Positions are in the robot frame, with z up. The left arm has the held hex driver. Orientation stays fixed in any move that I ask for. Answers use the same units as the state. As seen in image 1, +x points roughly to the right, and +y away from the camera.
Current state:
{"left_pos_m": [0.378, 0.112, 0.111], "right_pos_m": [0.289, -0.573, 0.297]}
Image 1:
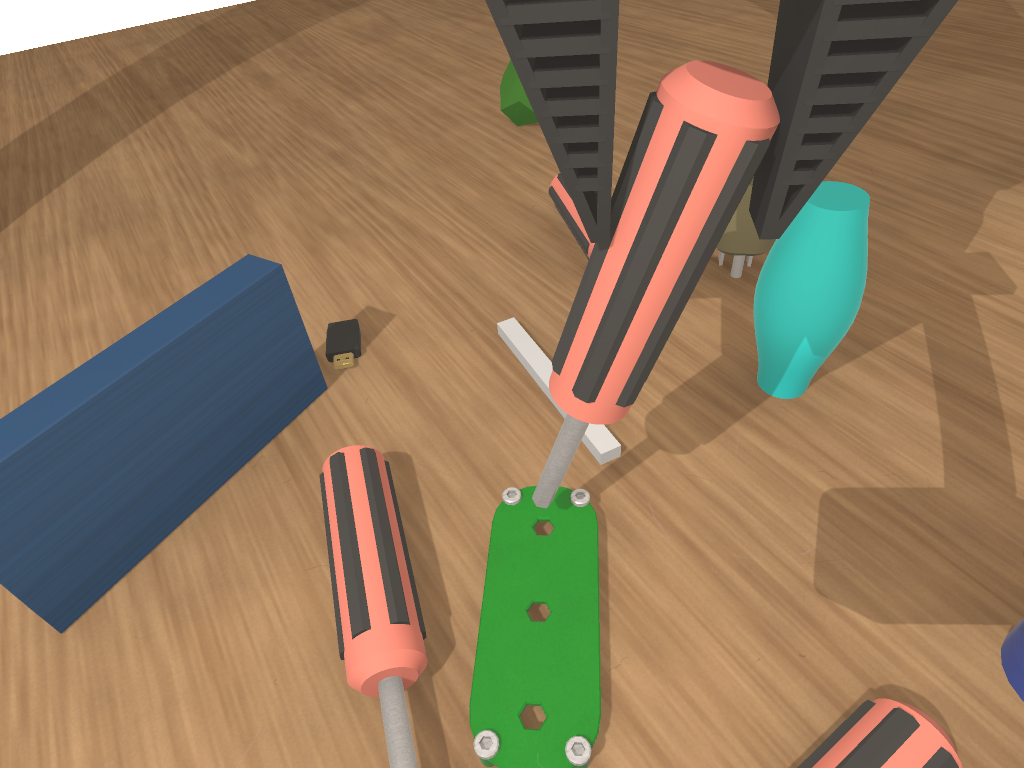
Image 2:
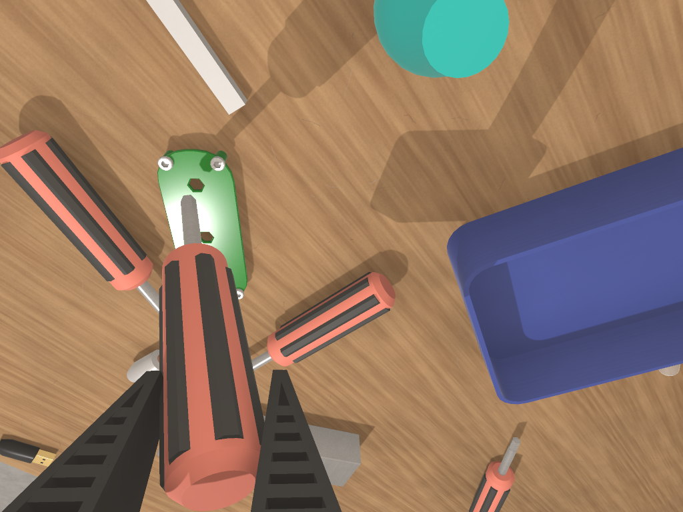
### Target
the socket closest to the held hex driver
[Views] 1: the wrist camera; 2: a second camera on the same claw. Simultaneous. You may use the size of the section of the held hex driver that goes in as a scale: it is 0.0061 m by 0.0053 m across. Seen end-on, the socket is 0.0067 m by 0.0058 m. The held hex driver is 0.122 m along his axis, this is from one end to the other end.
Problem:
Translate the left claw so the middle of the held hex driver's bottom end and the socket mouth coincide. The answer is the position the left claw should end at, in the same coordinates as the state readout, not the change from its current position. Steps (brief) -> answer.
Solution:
Now at [0.378, 0.112, 0.111]
Move by [0.000, 0.000, -0.013]
x: 0.378 + 0.000 = 0.378
y: 0.112 + 0.000 = 0.112
z: 0.111 - 0.013 = 0.098
=> [0.378, 0.112, 0.098]
